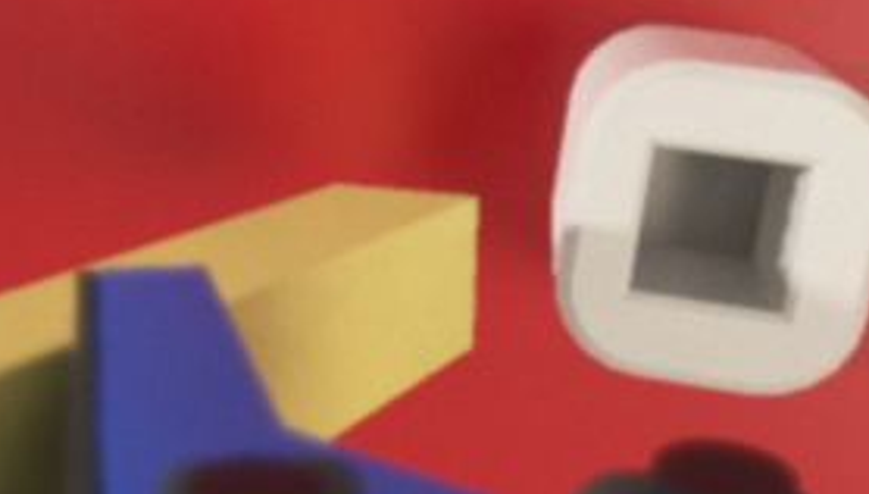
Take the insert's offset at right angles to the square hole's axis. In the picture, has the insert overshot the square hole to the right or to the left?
It has overshot to the left.

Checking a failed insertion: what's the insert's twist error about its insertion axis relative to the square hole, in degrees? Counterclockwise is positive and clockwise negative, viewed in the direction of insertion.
7°

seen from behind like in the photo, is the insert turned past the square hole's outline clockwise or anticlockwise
anticlockwise

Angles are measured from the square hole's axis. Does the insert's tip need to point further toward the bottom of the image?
No

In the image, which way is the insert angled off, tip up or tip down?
Tip down

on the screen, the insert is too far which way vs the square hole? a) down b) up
a

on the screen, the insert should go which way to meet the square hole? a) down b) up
b

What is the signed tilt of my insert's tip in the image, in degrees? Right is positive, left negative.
18°

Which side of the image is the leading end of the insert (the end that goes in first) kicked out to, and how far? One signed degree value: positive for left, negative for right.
-18°

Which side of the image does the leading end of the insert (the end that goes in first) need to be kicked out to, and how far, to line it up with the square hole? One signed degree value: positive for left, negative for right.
18°
